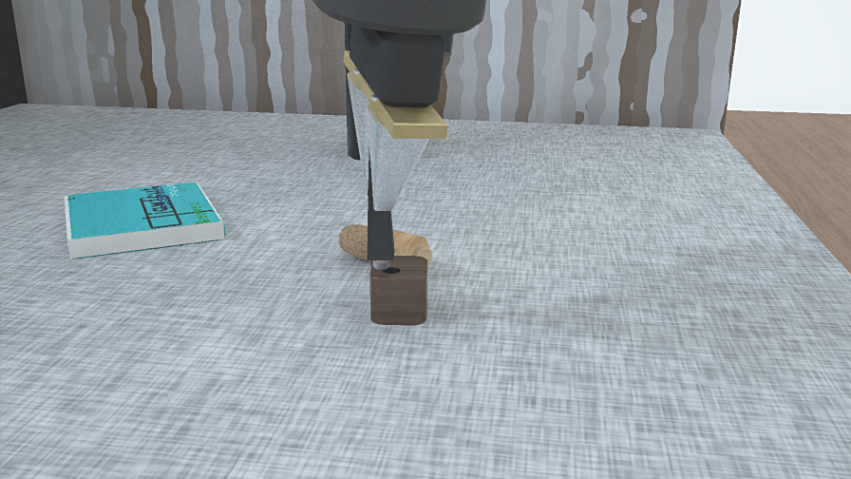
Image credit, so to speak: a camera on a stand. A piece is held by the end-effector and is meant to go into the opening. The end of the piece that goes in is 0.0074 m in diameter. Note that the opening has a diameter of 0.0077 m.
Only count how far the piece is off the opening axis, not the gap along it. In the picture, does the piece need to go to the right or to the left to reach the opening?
It needs to go to the right.
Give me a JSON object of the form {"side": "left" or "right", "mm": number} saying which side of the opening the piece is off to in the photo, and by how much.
{"side": "left", "mm": 4.9}
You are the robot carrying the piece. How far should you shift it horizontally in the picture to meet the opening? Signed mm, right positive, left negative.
+4.9 mm
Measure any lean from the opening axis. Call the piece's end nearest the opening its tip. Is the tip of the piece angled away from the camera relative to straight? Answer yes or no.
yes
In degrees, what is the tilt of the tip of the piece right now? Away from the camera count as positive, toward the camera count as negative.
+10.1°
